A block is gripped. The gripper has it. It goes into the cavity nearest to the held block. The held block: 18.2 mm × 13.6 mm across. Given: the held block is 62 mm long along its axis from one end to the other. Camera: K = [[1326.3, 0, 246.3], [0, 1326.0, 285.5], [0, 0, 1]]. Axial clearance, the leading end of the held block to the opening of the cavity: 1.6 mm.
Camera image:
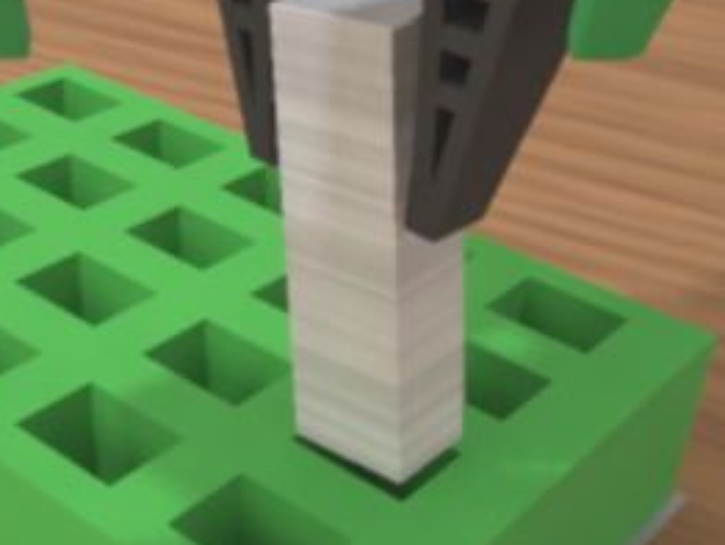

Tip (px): (379, 436)
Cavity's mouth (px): (376, 446)
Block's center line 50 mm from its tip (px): (369, 93)
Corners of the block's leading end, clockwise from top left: (297, 434), (360, 392), (462, 437), (400, 485)
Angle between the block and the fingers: 8°
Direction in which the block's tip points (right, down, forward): [0.07, 0.88, 0.48]
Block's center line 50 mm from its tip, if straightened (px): (423, 99)
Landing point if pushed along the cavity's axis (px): (377, 445)
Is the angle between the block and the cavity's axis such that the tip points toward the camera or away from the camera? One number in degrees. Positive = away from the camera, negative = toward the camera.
-1
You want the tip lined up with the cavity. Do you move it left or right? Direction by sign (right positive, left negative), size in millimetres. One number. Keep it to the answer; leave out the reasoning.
-0.2
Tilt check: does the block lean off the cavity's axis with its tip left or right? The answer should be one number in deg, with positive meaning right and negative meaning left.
+7
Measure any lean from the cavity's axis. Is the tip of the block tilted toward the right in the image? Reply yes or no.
yes
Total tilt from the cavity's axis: 8°
